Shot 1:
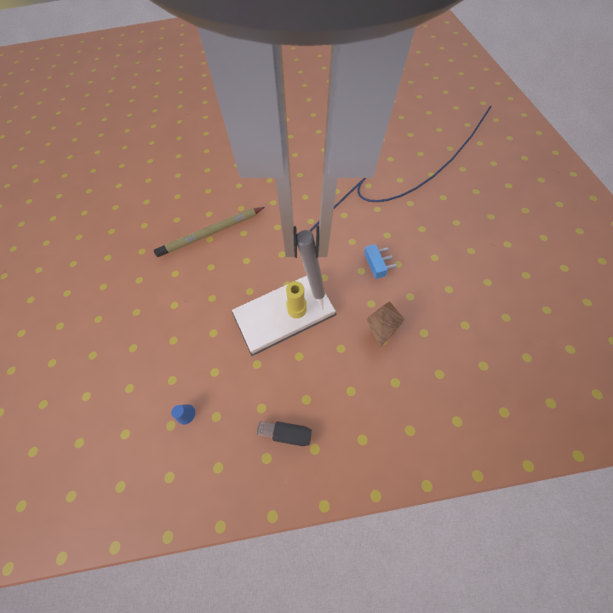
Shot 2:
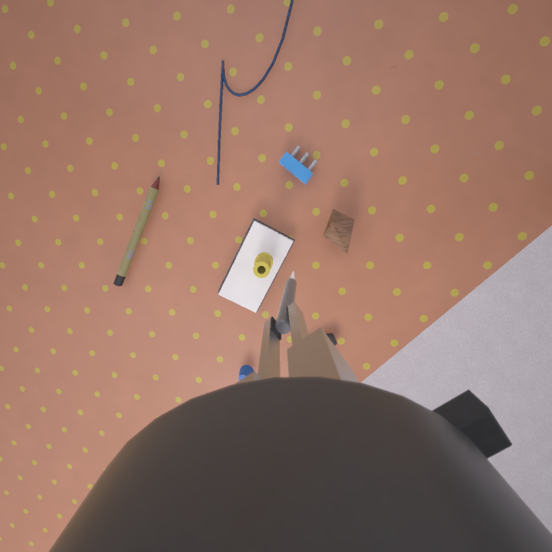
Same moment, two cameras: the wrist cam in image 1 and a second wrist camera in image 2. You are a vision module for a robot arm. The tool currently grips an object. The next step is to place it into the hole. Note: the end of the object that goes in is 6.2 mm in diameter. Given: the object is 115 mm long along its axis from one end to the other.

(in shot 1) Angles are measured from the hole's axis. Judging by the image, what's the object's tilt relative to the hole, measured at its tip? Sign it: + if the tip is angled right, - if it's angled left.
8°

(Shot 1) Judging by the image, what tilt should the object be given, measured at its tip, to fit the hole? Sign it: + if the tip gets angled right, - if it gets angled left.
-8°

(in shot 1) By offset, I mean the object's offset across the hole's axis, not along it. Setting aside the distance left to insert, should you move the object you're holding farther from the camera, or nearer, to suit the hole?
Farther

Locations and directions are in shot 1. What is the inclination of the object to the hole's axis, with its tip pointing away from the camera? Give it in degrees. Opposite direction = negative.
0
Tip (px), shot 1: (322, 309)
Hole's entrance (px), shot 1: (295, 289)
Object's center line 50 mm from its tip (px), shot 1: (317, 286)
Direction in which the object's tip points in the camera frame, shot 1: [0.13, 0.33, 0.94]
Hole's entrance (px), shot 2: (261, 269)
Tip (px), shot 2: (293, 271)
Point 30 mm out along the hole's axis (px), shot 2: (259, 276)
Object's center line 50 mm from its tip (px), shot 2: (290, 289)
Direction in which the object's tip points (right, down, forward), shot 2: [0.11, -0.29, 0.95]
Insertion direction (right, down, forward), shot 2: [0.01, -0.21, 0.98]
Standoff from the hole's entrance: 1.2 mm
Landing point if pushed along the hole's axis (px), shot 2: (293, 271)
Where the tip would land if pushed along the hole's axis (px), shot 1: (322, 309)

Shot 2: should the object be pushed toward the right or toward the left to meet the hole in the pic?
toward the left

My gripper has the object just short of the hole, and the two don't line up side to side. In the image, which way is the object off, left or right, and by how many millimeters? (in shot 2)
Right, 30.7 mm
